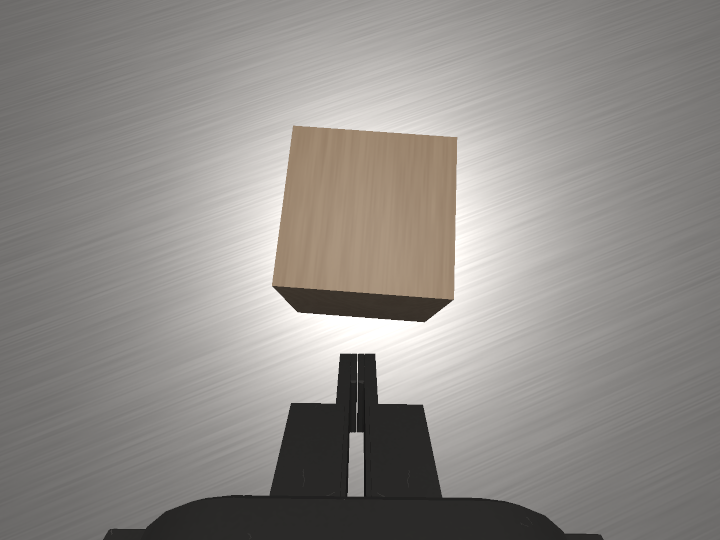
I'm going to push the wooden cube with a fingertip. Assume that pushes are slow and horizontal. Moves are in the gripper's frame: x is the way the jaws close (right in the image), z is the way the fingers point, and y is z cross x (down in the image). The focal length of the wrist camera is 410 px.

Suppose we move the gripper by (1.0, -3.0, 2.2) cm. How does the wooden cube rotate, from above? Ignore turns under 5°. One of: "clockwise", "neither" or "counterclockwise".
counterclockwise

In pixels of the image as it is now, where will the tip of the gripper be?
(388, 264)

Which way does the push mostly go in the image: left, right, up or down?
up

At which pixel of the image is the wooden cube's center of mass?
(367, 236)
